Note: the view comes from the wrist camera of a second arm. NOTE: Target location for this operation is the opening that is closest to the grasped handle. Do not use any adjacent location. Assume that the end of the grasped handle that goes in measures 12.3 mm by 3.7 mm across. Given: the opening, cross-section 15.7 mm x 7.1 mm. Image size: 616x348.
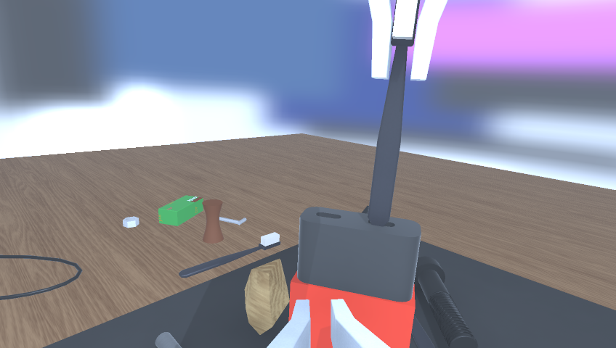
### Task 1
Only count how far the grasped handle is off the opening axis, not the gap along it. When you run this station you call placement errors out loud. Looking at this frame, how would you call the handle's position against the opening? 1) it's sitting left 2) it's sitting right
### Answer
1
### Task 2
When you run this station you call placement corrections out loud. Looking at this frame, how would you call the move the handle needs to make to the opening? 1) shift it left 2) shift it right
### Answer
2
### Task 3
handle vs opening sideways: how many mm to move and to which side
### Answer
2.0 mm, right
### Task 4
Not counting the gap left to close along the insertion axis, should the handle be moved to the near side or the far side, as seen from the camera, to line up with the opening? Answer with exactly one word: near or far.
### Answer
far
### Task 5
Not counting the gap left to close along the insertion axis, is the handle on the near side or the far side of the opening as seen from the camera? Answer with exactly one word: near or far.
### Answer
near
